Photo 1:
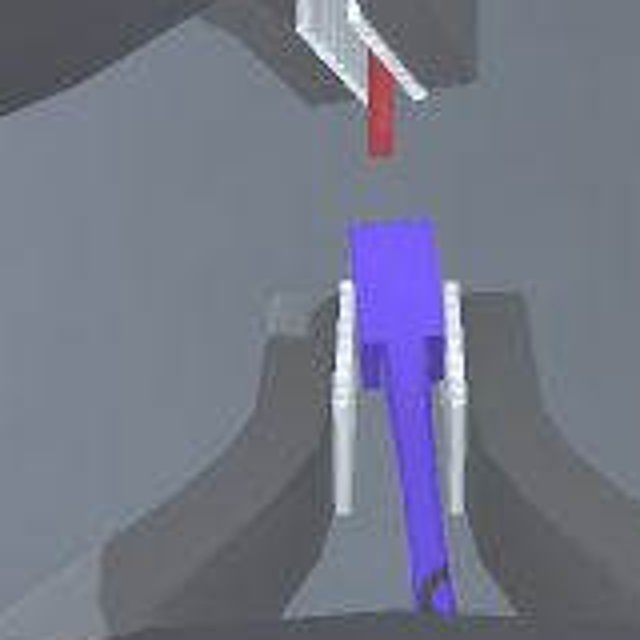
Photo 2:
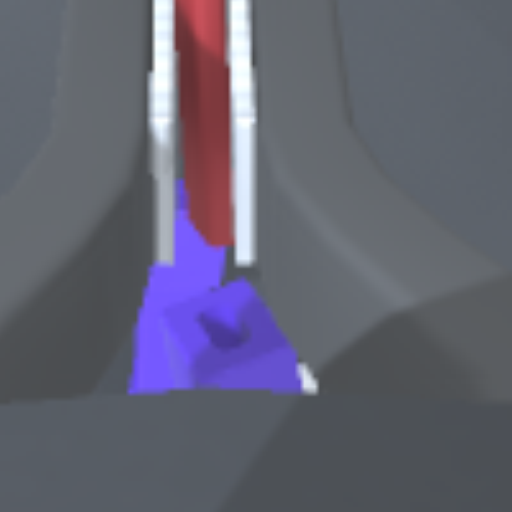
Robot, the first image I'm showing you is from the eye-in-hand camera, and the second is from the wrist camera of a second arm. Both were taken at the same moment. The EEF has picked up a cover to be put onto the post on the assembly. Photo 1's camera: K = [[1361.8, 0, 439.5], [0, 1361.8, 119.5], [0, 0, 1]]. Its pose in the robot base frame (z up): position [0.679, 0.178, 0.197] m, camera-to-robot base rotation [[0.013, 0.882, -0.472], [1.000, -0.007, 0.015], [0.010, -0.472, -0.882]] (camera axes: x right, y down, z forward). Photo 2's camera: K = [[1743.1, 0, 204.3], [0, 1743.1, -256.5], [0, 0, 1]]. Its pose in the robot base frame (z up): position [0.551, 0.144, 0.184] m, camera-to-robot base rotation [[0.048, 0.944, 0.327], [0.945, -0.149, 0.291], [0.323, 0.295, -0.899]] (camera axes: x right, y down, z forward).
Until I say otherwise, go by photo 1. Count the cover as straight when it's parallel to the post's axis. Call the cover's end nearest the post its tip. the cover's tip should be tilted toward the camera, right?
yes
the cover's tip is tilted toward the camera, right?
no
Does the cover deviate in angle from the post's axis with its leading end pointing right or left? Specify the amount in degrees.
Left, 6°
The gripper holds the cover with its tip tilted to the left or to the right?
The tip is tilted to the left.
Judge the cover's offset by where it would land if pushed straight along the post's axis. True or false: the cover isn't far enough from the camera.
False
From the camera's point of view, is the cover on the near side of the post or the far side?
The far side.
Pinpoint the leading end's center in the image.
(389, 247)
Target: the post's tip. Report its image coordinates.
(380, 144)
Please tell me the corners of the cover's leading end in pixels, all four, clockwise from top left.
(347, 224), (431, 216), (429, 269), (351, 277)
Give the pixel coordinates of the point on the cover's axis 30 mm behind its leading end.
(430, 586)
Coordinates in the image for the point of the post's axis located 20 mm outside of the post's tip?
(378, 350)
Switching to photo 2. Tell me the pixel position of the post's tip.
(213, 226)
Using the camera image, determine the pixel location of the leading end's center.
(224, 326)
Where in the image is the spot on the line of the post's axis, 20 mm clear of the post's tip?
(229, 467)
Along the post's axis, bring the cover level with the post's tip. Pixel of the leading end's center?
(216, 210)
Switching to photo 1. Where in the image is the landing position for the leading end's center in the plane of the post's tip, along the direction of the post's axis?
(390, 154)
